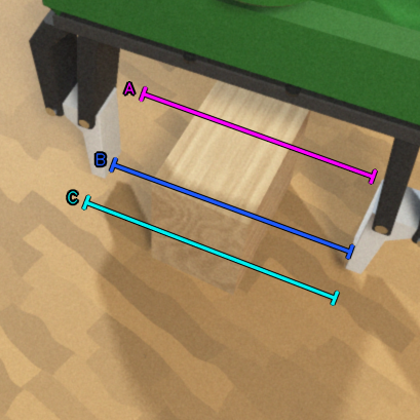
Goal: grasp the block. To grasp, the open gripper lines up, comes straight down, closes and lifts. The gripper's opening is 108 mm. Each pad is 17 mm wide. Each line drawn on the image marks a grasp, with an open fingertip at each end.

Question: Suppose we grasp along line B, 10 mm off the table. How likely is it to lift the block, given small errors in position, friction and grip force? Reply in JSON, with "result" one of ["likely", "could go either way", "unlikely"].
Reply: {"result": "likely"}
